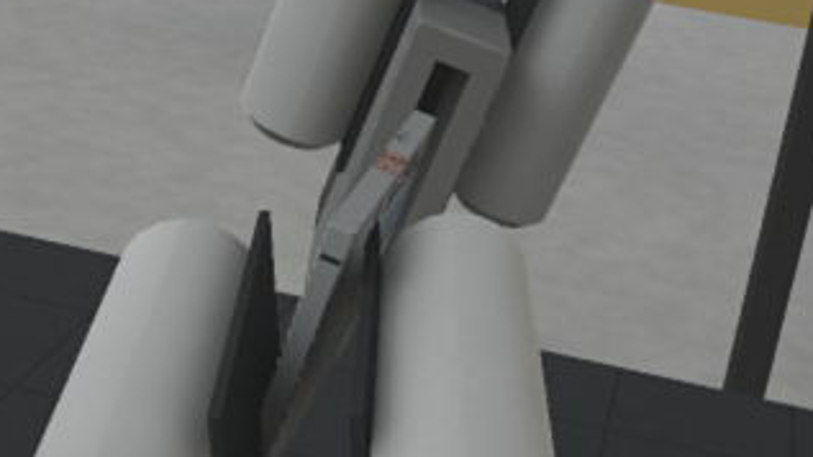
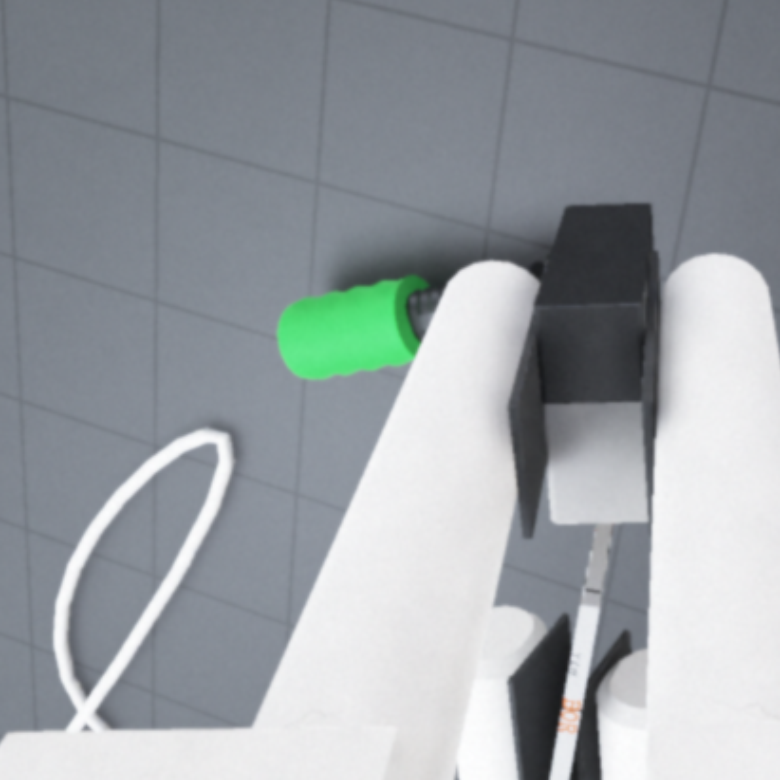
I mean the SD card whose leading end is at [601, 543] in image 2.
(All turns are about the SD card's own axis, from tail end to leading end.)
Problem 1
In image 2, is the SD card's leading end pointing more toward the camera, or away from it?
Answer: Toward

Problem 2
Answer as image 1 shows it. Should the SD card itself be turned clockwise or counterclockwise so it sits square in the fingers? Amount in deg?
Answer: 22° counterclockwise

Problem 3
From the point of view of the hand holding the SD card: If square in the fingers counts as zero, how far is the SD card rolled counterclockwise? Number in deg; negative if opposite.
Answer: -22

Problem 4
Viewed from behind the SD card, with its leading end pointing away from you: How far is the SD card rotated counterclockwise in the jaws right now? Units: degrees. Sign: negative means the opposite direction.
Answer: -22
